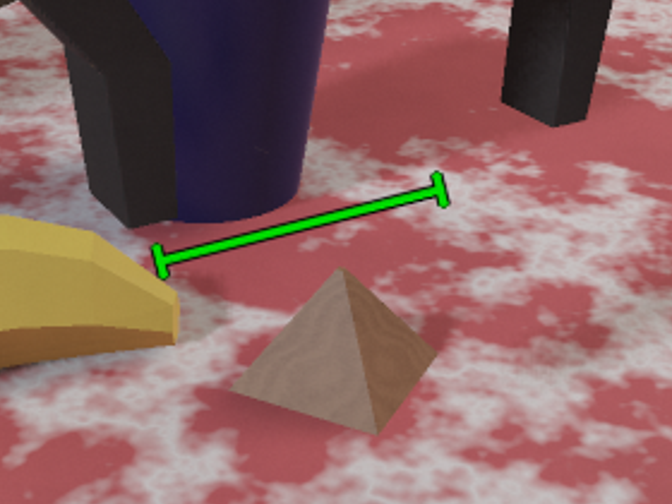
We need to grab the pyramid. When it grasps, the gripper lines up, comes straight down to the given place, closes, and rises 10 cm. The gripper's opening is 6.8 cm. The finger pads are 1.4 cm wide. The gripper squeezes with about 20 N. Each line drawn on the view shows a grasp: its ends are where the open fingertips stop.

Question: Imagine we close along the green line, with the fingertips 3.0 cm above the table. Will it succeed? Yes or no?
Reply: No
